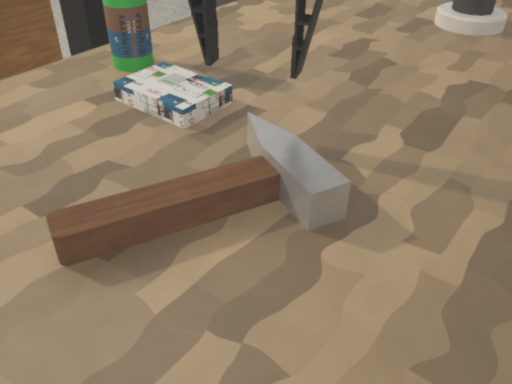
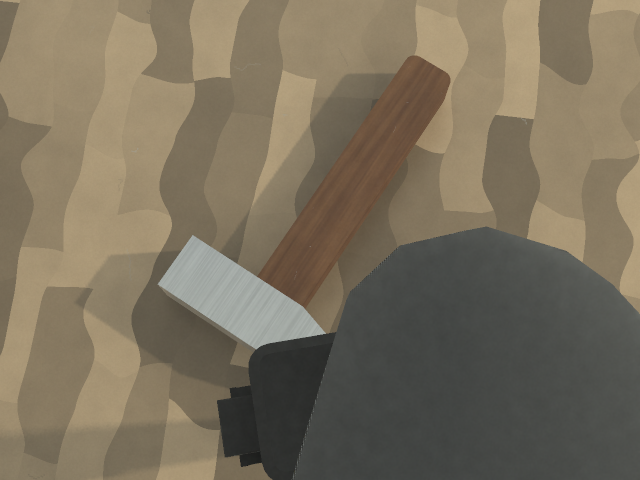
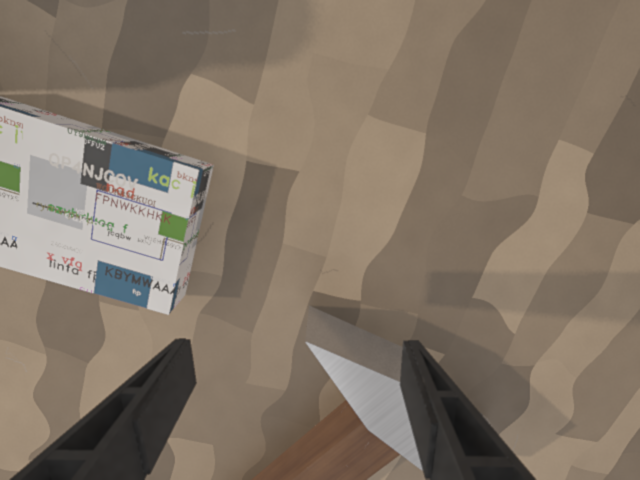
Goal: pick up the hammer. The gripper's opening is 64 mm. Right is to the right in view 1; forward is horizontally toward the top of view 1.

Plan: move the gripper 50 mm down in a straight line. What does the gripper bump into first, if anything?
Nothing
